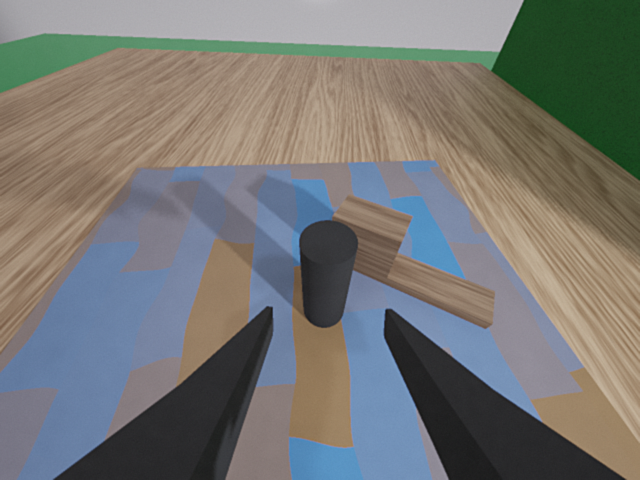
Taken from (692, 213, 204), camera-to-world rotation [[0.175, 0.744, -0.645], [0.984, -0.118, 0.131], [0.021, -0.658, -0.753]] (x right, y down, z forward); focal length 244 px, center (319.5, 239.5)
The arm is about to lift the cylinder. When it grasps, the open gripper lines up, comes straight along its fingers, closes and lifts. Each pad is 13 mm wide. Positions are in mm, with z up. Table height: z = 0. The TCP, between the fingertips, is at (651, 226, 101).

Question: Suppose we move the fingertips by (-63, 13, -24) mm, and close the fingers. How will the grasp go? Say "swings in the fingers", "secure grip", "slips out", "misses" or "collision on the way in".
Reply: secure grip
